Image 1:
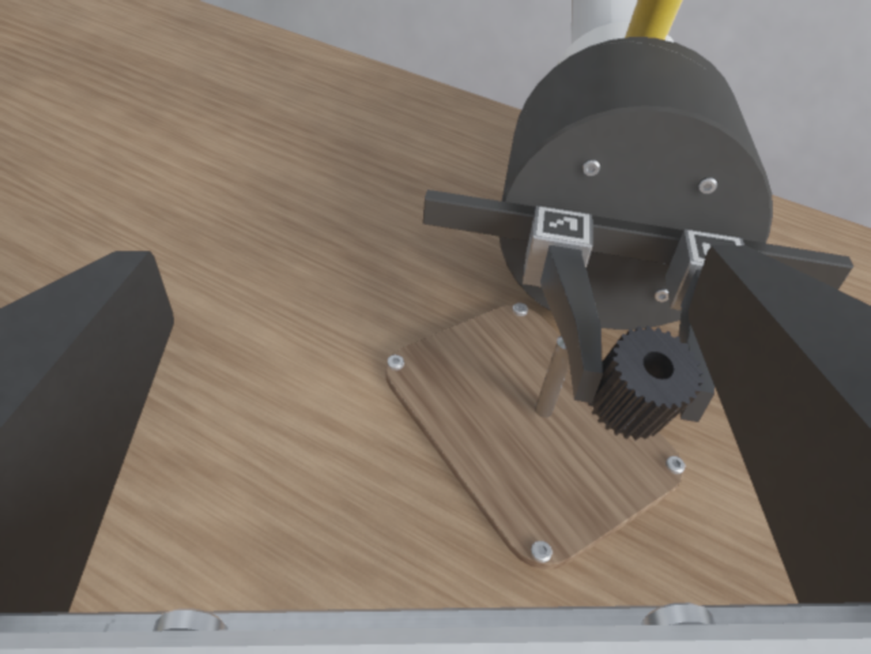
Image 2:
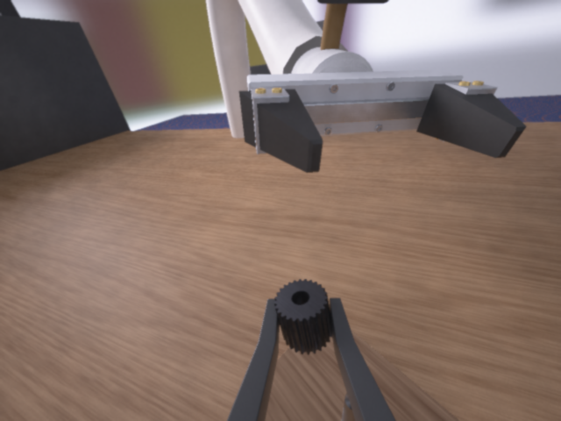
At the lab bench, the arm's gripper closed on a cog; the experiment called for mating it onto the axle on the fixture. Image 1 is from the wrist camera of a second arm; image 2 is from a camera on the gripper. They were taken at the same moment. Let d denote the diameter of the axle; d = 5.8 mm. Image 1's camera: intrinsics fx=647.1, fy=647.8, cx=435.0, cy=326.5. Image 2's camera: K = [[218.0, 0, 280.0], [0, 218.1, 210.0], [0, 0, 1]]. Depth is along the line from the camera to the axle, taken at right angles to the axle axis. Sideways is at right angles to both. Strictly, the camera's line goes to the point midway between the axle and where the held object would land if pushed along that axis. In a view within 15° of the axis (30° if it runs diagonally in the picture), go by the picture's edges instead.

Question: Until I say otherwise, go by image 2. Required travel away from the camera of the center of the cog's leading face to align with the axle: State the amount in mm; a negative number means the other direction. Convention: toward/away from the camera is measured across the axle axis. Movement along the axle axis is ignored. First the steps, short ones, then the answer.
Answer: Image 2: bottom at [307, 329], axle at [353, 399]
Image 1: bottom at [626, 400], axle at [568, 339]
Let g be the gap along the axis, d the offset away from image 2's camera, and s the offset to the right in image 2
s ≈ -18.2 mm
In image 2 it looks 13.8 mm out along the axis: 0.29 g + 0.91 d + 0.29 s = 13.8
In image 1 it looks -10.1 mm out along the axis: 0.72 g - 0.69 d - 0.03 s = -10.1
Solving: g = 4.1 mm, d = 19.7 mm
So: -19.7
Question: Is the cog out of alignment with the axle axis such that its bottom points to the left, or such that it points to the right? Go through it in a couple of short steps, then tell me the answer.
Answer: Bottom at [307, 329]
10 mm back along its center line: [303, 313]
If it were straight, that would be at [306, 317]
The difference has a component of 3.0 px to the left
At about 2.44 px/mm, that's 3.0 / 2.44 = 1.2 mm
Its top leans asin(1.2 / 10) = 7° that way, so its bottom points to the right
So: right
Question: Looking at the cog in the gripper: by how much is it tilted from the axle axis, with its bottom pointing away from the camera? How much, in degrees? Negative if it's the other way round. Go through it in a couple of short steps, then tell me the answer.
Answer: Bottom at [307, 329]
10 mm back along its center line: [303, 313]
If it were straight, that would be at [306, 317]
The difference has a component of 3.9 px further from the camera
At about 2.32 px/mm, that's 3.9 / 2.32 = 1.7 mm
Its top leans asin(1.7 / 10) = 10° that way, so its bottom points nearer to the camera
So: -10
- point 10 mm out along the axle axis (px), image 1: [576, 314]
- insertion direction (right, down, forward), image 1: [-0.09, 0.69, 0.71]
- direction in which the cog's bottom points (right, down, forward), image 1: [-0.15, 0.53, 0.83]
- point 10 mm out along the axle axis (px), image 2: [356, 388]
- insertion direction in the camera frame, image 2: [0.11, 0.82, 0.56]
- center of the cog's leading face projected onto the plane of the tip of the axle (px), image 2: [307, 334]
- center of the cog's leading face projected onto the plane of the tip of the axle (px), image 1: [622, 410]
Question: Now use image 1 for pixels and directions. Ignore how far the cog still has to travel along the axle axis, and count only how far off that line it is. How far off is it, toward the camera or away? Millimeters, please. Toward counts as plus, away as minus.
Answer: +17.4 mm
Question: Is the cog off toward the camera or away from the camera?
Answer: toward the camera
